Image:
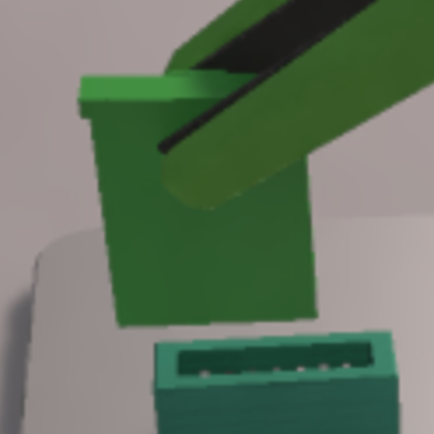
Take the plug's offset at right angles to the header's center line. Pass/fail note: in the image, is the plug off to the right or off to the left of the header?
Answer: Off to the left

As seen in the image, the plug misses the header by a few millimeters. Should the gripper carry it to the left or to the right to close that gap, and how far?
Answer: To the right, 5.5 mm

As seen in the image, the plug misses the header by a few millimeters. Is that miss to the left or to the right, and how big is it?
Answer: To the left, 5.5 mm
